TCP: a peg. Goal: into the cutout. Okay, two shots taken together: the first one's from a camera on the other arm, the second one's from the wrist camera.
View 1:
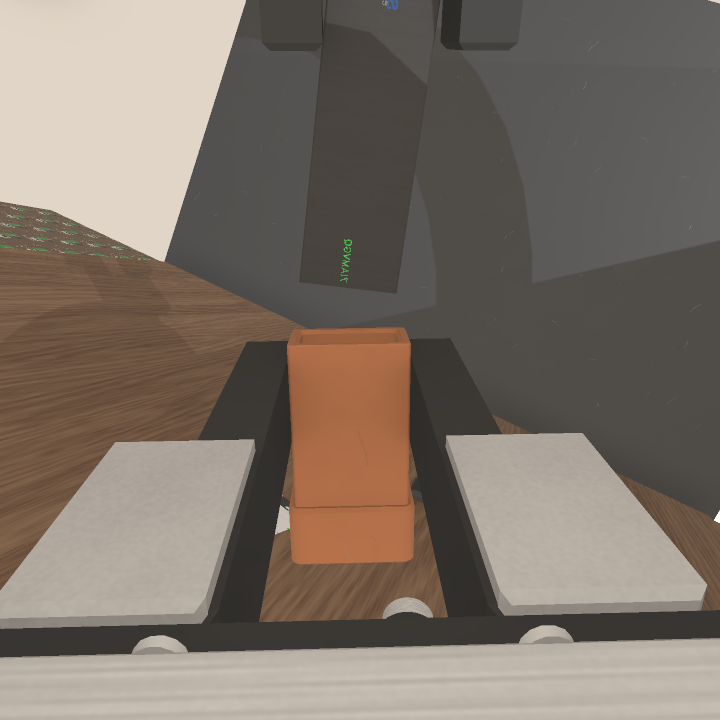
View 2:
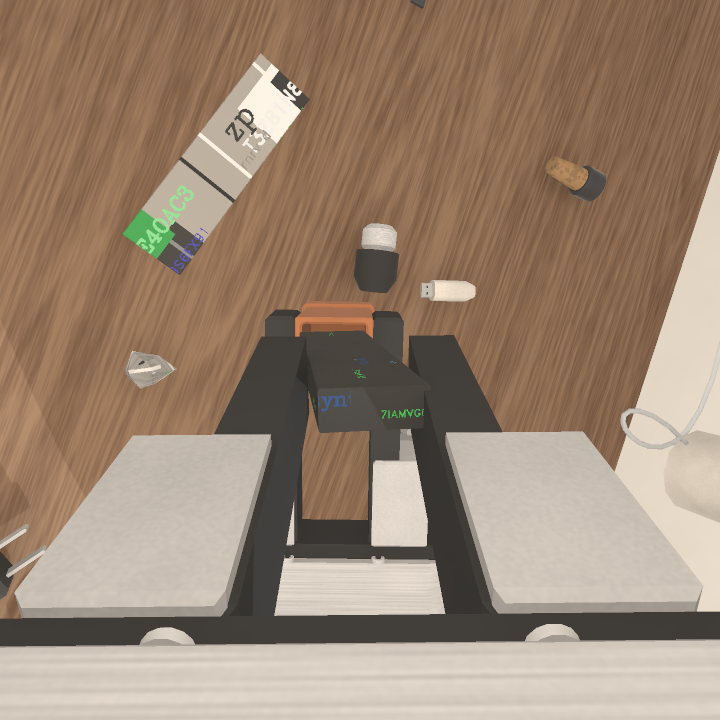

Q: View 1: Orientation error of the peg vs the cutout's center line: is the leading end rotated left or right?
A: Left
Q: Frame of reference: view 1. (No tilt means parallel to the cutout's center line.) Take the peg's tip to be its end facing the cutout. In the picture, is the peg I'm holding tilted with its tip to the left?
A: Yes
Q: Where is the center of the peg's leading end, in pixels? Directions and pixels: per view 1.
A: (347, 284)
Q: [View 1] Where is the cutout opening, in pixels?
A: (348, 335)
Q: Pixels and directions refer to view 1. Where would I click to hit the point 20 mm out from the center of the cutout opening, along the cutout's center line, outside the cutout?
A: (347, 245)
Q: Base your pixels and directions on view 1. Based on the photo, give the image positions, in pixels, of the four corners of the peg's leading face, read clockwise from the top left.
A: (301, 275), (393, 286), (396, 293), (299, 282)
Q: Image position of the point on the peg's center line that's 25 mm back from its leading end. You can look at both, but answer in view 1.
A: (362, 163)
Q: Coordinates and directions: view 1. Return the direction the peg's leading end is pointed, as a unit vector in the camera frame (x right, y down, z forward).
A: [-0.13, 0.94, 0.31]
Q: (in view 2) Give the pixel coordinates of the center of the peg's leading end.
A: (332, 344)
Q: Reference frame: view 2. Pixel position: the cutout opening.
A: (333, 338)
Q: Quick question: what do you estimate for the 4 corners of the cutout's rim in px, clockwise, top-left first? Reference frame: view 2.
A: (301, 323), (366, 324), (365, 352), (301, 351)
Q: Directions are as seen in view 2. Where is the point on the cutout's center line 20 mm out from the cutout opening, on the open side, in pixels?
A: (331, 346)
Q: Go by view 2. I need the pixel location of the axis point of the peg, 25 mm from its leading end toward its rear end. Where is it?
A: (340, 356)
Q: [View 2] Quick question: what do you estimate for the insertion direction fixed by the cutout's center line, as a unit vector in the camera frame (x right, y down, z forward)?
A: [0.00, -0.17, 0.99]
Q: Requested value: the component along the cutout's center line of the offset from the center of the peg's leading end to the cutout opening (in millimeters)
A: 11.7
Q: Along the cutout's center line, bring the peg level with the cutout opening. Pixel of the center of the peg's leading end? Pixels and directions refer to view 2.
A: (333, 339)
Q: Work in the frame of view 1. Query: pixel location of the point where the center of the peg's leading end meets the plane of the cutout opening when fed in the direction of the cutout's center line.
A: (348, 336)
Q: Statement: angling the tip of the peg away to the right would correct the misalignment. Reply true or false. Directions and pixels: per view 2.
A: true
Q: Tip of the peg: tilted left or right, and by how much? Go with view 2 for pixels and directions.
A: Left by 8°
